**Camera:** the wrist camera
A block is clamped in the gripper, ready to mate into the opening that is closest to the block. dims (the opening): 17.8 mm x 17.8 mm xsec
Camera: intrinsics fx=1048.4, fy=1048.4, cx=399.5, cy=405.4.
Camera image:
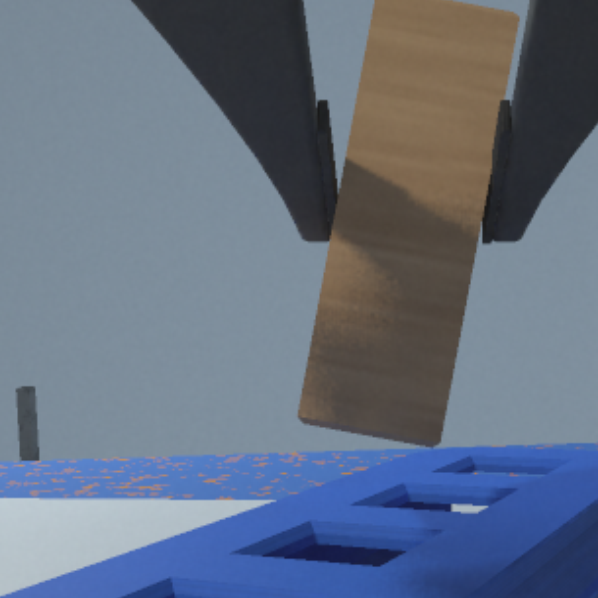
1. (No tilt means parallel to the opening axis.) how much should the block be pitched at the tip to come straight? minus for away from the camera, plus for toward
-5°

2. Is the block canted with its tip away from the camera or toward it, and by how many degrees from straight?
Tip toward the camera, 5°

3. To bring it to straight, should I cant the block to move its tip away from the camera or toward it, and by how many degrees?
Tip away from the camera, 5°

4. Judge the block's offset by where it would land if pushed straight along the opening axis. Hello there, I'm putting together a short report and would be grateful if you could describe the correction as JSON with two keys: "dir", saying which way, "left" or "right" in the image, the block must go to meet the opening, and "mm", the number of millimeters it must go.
{"dir": "left", "mm": 3.9}

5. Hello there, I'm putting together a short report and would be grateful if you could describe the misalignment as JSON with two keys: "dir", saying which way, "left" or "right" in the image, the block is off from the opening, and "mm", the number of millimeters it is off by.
{"dir": "right", "mm": 3.9}

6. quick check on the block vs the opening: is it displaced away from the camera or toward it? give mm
toward the camera, 2.5 mm

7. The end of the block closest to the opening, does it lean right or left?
It leans left.

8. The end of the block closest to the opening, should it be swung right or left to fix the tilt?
It should be swung right.
